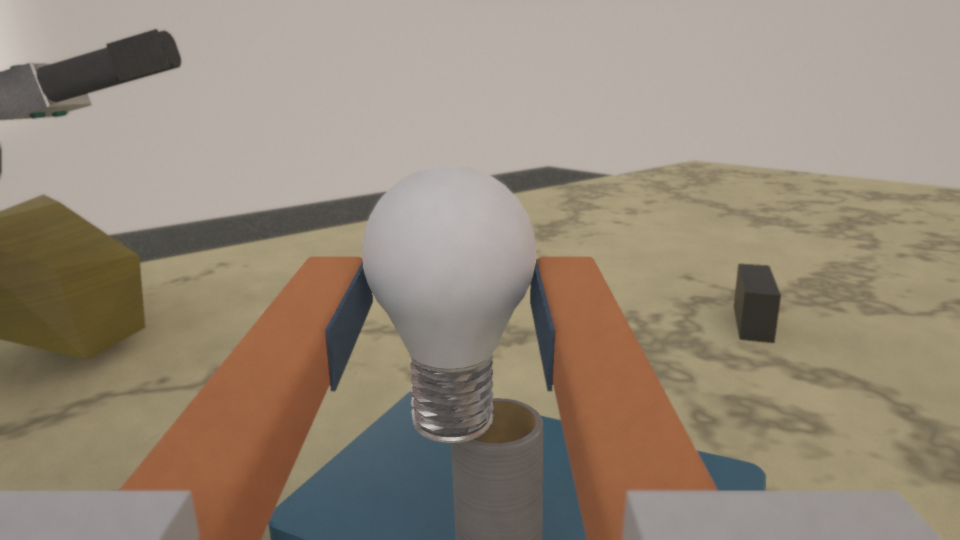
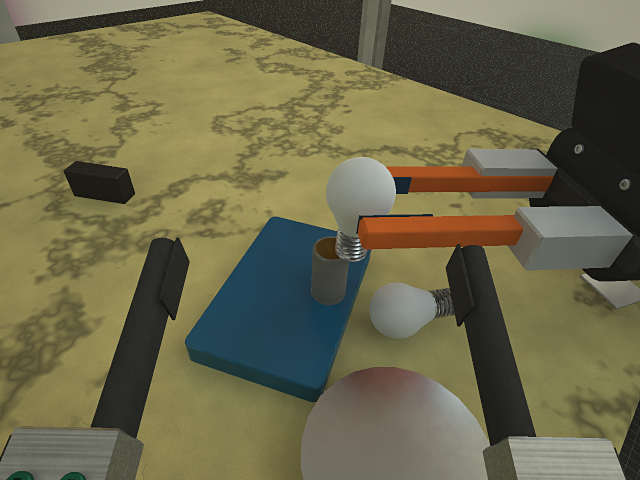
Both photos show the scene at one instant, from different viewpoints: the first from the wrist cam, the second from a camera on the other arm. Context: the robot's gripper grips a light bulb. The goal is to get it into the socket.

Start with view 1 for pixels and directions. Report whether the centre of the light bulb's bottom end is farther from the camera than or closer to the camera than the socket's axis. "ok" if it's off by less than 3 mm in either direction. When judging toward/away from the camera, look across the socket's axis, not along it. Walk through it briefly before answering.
View 1: bottom at (452, 420), socket at (496, 420)
View 2: bottom at (350, 251), socket at (331, 248)
Let g be the gap along the axis, d the offset away from view 1's camera, and s the offset to the right in view 1
s ≈ -9.4 mm
In view 1 it looks 0.1 mm out along the axis: 0.85 g + 0.53 d + 0.02 s = 0.1
In view 2 it looks 10.0 mm across the axis (right is positive): -0.97 d - 0.22 s = 10.0
Solving: g = 5.4 mm, d = -8.2 mm
=> Closer
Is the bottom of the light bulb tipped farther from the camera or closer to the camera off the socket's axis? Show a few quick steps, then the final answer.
Bottom at (452, 420)
50 mm back along its center line: (448, 182)
If it were straight, that would be at (442, 180)
The difference has a component of 1.7 px closer to the camera
At about 0.96 px/mm, that's 1.7 / 0.96 = 1.8 mm
Its top leans asin(1.8 / 50) = 2° that way, so its bottom points farther from the camera
=> Farther
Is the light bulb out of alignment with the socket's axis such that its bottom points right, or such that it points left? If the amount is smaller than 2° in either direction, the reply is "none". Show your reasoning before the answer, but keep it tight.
Bottom at (452, 420)
50 mm back along its center line: (448, 182)
If it were straight, that would be at (442, 180)
The difference has a component of 6.6 px right
At about 5.54 px/mm, that's 6.6 / 5.54 = 1.2 mm
Its top leans asin(1.2 / 50) = 1° that way, so its bottom points left
=> none
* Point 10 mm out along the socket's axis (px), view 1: (495, 380)
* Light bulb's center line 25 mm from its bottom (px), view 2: (357, 212)
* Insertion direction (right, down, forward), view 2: [-0.04, 0.75, 0.66]
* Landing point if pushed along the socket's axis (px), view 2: (349, 259)
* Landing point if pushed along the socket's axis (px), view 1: (453, 443)
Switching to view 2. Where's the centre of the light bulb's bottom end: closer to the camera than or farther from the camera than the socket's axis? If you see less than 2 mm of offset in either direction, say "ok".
Closer
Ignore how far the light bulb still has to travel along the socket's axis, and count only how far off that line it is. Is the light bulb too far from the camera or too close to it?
Too close to the camera, by 7.0 mm.
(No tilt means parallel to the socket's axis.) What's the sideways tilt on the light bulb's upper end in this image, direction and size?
Right, 2°
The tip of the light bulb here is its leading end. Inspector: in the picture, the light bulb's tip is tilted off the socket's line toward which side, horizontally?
Left
